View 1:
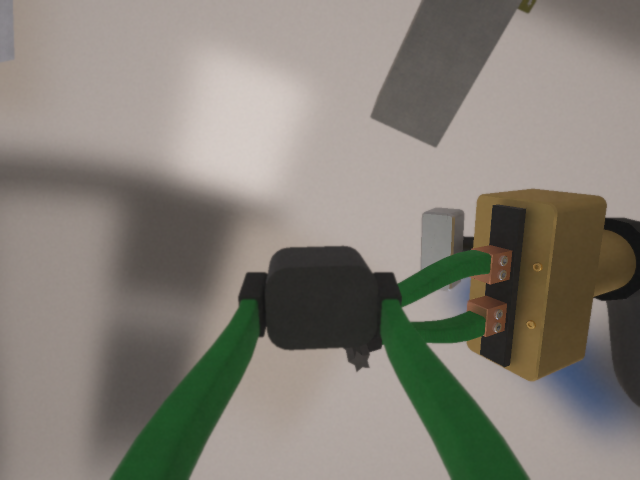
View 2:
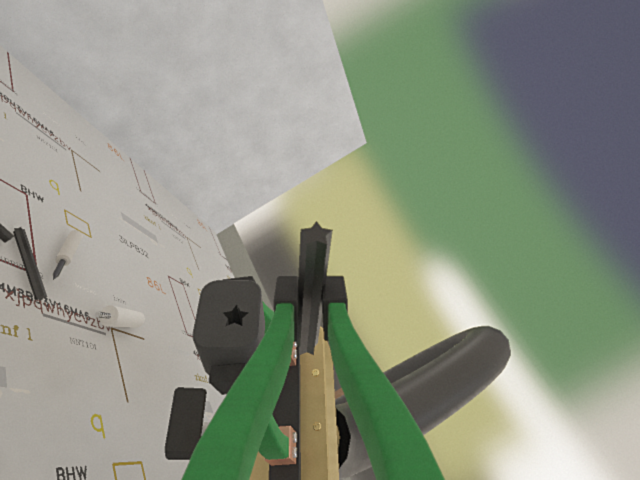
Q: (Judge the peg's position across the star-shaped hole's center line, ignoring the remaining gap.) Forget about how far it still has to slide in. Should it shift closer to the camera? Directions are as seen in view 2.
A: No
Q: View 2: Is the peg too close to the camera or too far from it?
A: Too close
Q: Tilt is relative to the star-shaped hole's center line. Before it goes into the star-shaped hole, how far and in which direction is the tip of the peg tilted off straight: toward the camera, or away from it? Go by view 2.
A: 2° away from the camera
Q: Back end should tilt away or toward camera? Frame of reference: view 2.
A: away
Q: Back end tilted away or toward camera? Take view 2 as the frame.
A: toward
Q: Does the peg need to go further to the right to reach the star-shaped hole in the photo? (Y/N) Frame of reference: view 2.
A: N
